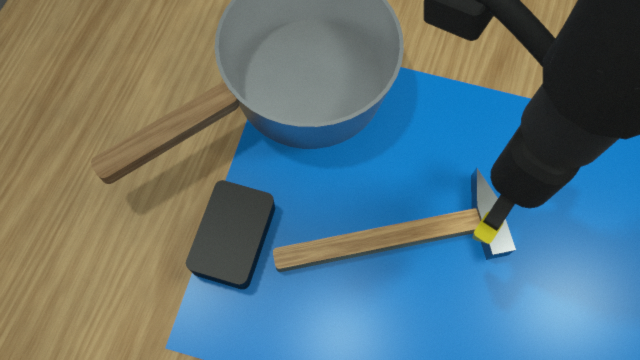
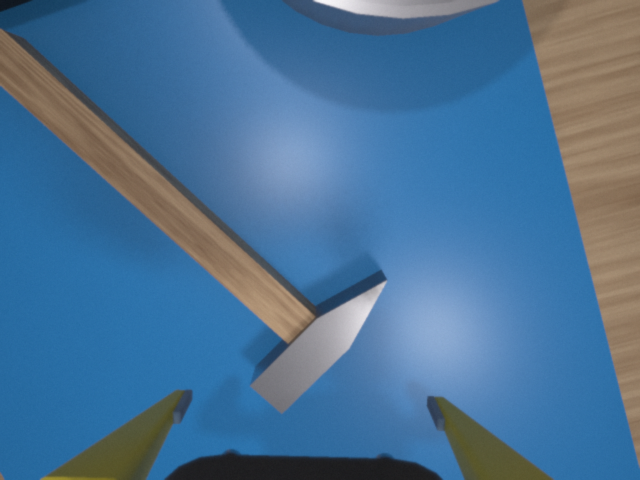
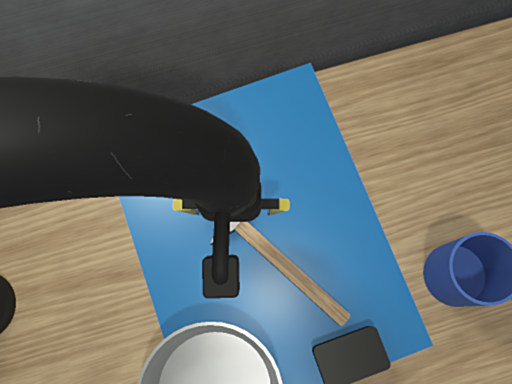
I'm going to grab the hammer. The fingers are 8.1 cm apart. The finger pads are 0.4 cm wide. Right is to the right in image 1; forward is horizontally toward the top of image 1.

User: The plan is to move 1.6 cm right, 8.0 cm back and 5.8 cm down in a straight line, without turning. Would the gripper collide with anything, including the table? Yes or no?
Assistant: No
